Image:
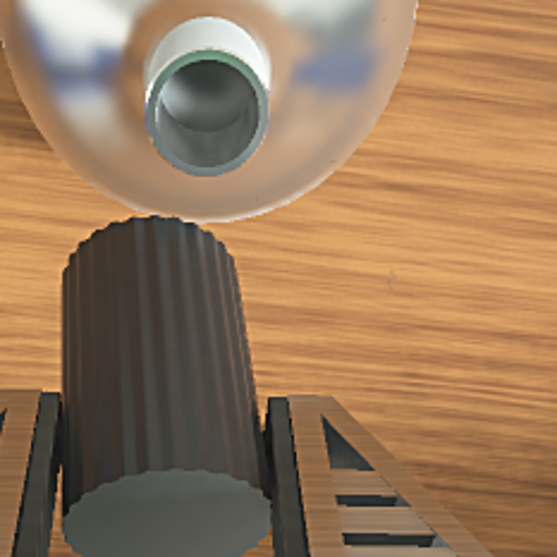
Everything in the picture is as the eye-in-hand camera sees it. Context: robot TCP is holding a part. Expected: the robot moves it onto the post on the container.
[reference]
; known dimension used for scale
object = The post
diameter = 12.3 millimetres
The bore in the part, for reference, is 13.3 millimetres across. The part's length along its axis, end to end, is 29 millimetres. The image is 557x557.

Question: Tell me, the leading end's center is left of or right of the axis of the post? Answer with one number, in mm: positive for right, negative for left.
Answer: -5.0
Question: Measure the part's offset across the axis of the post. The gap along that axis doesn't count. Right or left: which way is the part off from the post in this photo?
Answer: It's off to the left.
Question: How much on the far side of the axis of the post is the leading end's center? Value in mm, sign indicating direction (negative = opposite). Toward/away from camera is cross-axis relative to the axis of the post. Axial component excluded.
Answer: 16.2
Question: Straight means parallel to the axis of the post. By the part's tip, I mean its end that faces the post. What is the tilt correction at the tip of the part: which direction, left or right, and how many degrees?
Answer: Right, 6°
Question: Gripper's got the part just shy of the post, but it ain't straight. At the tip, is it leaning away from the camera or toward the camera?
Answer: Toward
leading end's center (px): (150, 286)
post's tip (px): (207, 115)
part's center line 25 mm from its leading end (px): (165, 485)
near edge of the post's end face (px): (212, 46)
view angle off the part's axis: 44°
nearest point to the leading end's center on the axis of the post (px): (207, 132)
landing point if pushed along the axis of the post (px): (151, 266)
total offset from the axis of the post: 17.0 mm
